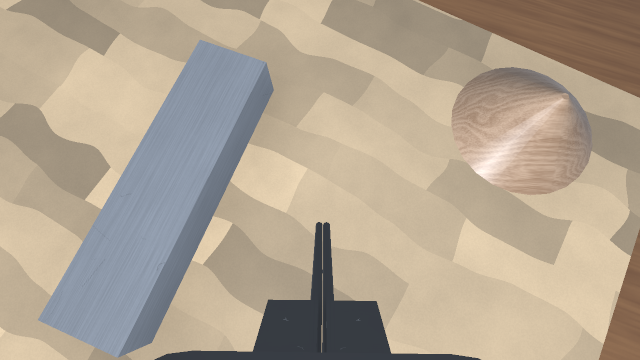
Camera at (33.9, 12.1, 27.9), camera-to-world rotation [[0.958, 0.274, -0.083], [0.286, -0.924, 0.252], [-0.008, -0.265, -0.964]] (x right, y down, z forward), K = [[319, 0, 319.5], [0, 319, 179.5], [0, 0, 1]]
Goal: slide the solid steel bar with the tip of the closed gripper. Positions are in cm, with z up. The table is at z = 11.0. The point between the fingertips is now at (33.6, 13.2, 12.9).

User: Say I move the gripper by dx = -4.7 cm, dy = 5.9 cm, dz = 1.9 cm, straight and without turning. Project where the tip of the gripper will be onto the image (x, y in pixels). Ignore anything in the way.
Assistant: (262, 85)

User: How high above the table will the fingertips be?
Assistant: 3.8 cm

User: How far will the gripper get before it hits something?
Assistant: All the way

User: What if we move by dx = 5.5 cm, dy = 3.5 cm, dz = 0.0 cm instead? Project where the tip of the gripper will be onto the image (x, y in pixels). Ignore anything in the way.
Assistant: (453, 203)
